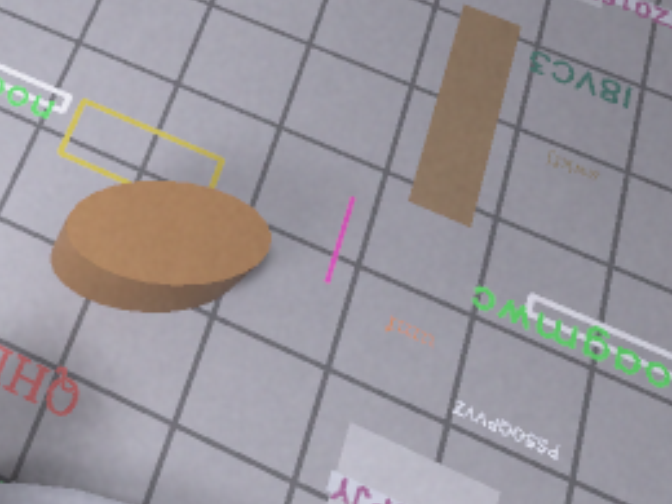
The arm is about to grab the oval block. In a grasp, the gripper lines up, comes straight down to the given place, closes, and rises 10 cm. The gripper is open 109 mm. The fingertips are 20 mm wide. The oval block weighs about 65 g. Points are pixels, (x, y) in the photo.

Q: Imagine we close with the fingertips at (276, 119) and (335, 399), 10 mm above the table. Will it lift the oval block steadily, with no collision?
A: No.
